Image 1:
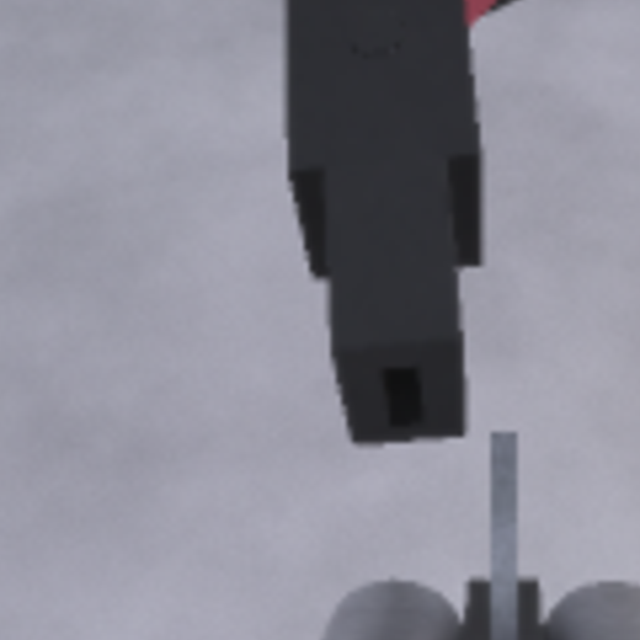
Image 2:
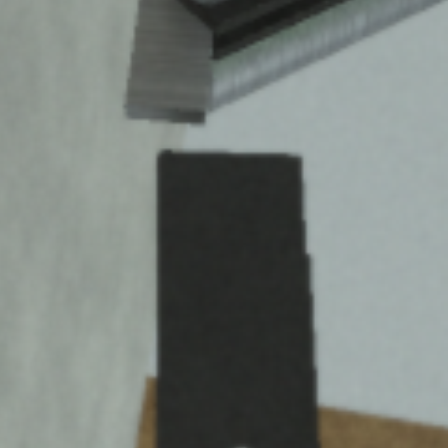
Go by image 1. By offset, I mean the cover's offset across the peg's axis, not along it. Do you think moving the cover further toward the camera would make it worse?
Yes
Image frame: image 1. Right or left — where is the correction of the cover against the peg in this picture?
Right
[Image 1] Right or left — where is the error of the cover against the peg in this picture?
Left
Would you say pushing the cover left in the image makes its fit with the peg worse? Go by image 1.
Yes
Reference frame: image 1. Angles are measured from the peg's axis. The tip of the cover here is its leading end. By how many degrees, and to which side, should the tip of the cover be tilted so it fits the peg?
5° to the left
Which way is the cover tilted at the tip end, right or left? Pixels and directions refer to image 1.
Right
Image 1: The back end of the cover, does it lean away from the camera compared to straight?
No
